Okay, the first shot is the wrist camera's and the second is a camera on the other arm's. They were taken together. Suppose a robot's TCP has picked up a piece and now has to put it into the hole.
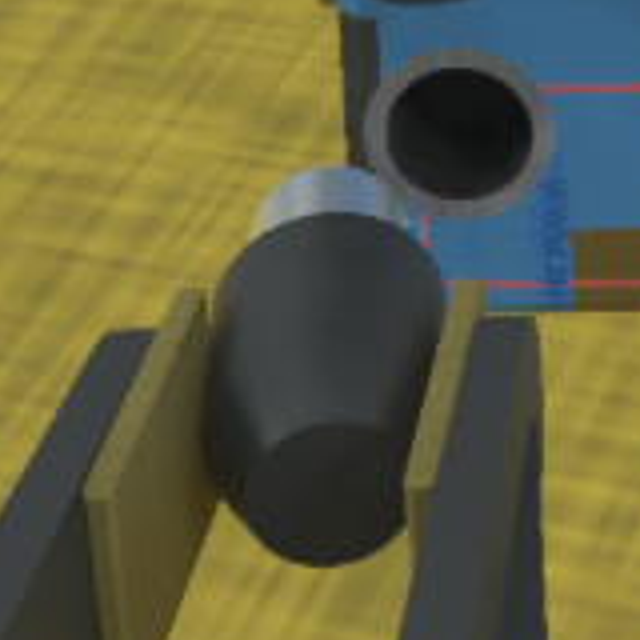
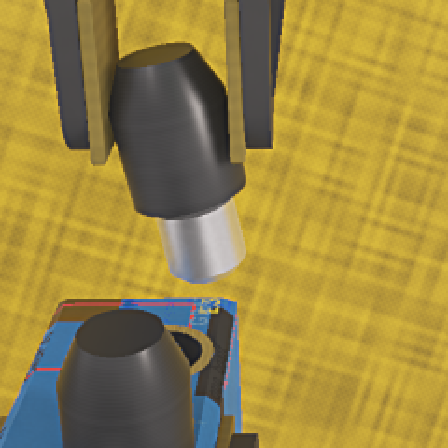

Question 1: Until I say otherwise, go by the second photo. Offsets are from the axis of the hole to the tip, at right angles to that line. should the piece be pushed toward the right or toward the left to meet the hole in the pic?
toward the left
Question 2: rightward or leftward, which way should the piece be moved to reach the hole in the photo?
leftward
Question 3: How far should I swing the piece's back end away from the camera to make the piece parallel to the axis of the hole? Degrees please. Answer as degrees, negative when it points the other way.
-4
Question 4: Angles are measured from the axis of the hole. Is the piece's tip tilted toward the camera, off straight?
Yes.
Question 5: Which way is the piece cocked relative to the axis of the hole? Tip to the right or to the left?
Right
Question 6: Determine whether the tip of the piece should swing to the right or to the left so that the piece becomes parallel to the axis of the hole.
Left
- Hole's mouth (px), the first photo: (459, 134)
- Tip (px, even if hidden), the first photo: (329, 221)
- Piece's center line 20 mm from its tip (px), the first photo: (330, 358)
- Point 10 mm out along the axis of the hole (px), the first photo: (444, 187)
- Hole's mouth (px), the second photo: (161, 353)
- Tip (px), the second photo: (210, 270)
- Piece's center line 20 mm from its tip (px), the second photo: (181, 156)
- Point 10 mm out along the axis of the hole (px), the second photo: (158, 301)
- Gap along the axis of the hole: 16 mm
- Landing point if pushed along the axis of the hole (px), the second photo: (214, 353)
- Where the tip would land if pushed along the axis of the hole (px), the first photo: (361, 134)
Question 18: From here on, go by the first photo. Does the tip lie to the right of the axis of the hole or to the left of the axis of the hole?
Left
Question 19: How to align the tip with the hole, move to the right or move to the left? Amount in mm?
Right, 8 mm
